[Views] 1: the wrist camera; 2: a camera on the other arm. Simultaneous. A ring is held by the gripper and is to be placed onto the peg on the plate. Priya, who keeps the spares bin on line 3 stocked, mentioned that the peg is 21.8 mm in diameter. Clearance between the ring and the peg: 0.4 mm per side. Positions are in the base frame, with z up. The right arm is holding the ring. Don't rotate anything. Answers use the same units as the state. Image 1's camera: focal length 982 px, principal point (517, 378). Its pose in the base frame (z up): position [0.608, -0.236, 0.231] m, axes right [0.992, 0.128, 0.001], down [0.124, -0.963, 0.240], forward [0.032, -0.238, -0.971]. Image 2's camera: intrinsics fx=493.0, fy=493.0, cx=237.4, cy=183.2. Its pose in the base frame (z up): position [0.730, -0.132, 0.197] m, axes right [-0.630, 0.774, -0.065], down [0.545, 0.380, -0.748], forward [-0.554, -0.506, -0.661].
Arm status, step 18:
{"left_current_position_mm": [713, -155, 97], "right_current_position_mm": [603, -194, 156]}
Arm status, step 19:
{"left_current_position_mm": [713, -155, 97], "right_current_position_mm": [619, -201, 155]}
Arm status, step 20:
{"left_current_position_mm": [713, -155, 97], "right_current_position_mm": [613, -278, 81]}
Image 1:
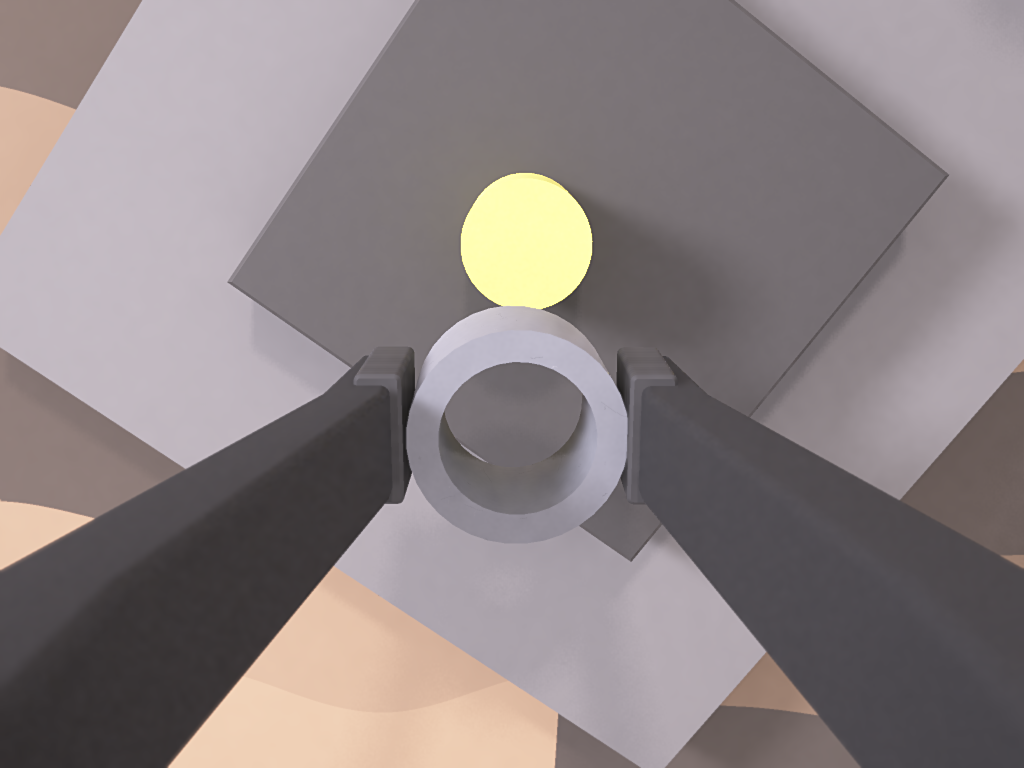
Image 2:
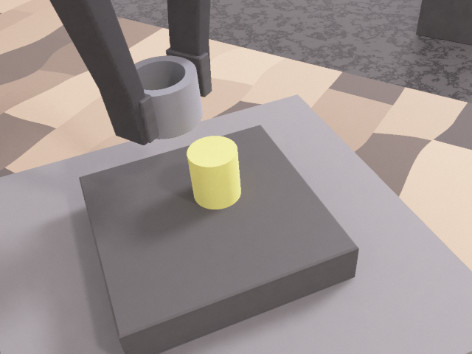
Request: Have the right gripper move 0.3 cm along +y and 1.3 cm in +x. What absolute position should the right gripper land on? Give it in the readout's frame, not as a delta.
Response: [626, -275, 81]
